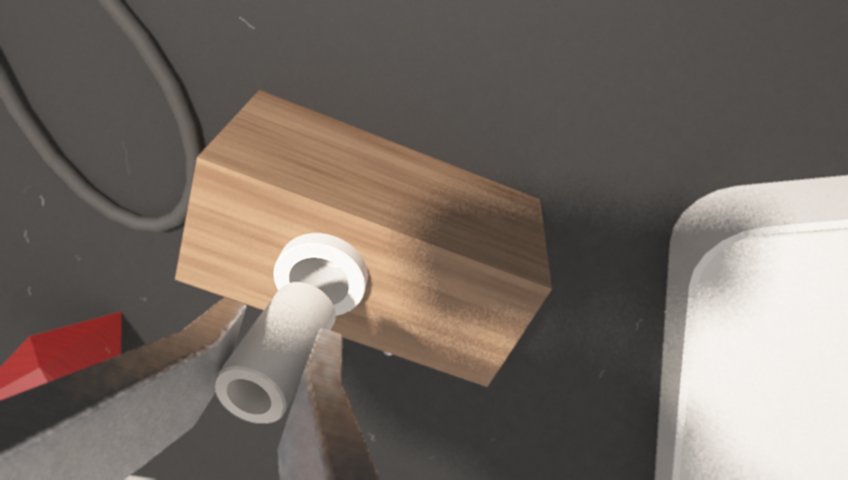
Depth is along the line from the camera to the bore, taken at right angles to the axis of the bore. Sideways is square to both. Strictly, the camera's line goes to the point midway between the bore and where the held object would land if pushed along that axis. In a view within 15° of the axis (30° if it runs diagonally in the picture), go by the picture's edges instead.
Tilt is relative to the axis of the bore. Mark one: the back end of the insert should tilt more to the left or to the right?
right
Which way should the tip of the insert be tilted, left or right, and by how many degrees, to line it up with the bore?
Left, 8 degrees
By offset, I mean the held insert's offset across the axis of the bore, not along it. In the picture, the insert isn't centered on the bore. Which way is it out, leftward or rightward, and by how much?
Leftward, 0.8 mm
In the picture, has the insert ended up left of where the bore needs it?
Yes
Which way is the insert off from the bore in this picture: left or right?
left
